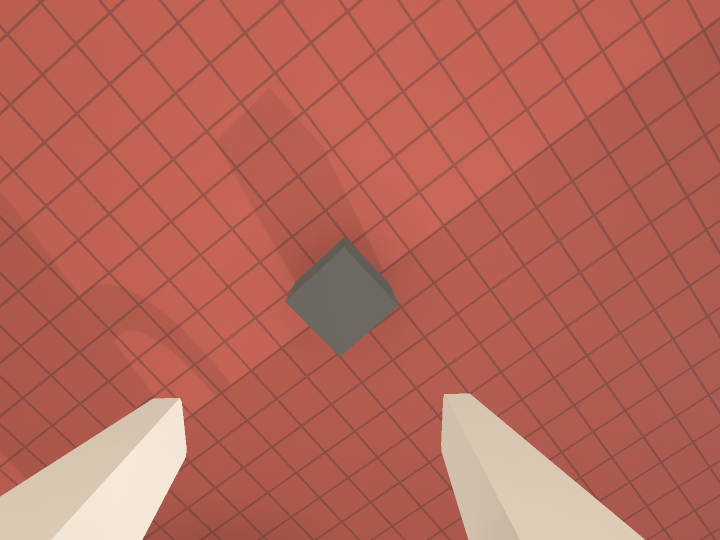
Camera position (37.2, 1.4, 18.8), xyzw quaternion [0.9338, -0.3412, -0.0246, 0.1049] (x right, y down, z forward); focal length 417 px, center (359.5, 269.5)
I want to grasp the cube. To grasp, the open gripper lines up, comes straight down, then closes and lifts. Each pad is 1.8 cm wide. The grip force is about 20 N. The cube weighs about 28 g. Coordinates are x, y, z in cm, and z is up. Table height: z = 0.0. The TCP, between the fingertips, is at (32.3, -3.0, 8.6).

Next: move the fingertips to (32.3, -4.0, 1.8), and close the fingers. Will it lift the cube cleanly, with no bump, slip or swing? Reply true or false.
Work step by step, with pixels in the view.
Open fingertips: (261, 351) and (422, 349)
Their height above the table: 1.8 cm
Way in: clear.
The fingers overlap it by 1.4 cm from their tips.
They only catch its edge, so the first finger pushes it aside.
Answer: false

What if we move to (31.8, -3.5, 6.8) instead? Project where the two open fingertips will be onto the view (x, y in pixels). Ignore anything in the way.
(206, 415) and (427, 411)

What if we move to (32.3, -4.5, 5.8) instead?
(249, 409) and (452, 406)
